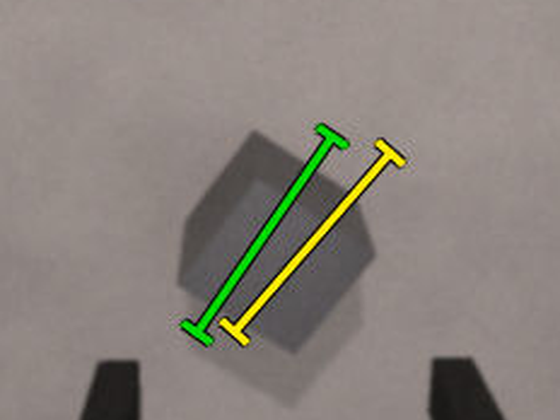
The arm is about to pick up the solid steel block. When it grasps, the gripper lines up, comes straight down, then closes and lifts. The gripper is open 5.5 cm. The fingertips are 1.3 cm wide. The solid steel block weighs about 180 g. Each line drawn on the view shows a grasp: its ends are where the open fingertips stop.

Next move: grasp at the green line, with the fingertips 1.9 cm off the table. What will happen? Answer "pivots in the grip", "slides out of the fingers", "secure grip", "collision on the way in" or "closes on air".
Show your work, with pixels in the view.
Open fingertips: [197, 332] and [332, 136]
Way in: clear.
The fingers overlap it by 0.8 cm from their tips.
Width at the pads: 2.9 cm
Once gripped, the pads press on it head-on.
Weight: about 180 g
Center of mass: [272, 236], 0.4 cm horizontally from the middle of where it's gripped
The pads can hold that.
Answer: secure grip
